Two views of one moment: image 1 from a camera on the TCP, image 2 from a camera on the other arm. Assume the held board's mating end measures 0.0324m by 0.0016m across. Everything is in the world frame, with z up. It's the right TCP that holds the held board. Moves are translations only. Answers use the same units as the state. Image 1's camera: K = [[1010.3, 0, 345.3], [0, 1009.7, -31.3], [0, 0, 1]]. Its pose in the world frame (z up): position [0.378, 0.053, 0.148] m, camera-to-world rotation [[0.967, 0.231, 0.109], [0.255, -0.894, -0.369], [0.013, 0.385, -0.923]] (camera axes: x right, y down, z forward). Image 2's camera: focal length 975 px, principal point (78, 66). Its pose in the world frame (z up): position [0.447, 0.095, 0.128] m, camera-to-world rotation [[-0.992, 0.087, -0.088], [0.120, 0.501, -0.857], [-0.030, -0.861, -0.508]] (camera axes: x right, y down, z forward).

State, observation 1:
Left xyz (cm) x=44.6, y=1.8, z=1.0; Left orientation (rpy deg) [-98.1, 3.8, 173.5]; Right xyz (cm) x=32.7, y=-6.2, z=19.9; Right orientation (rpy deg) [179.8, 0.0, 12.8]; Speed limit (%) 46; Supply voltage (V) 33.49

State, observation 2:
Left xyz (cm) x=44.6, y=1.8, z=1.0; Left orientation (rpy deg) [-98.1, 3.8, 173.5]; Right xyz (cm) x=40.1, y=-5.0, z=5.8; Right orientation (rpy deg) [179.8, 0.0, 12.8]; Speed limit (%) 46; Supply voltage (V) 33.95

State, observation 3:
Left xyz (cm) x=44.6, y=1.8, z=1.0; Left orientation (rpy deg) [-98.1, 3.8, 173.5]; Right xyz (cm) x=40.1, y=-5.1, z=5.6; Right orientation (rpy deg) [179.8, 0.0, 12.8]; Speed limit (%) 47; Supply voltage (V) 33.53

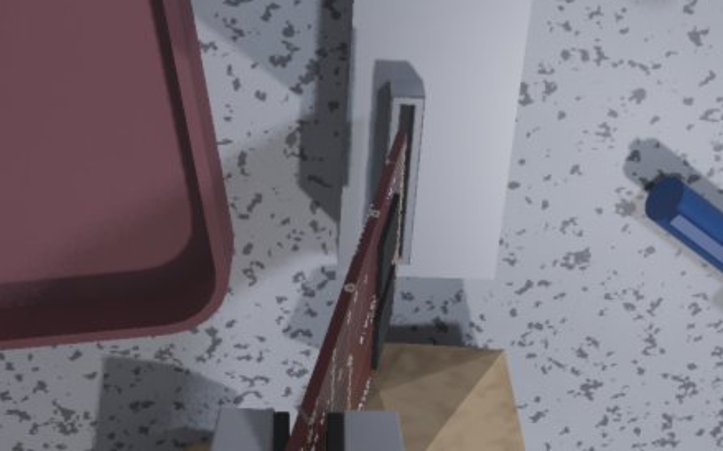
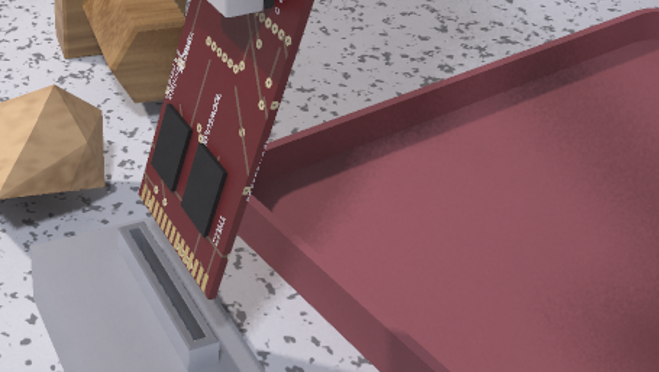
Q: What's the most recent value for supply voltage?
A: 33.53 V

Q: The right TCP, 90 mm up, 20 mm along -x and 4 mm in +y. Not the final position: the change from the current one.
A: x=-2.0, y=0.4, z=9.0

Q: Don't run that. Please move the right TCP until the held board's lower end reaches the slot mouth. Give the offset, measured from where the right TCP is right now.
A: x=0.2, y=-0.1, z=-0.9
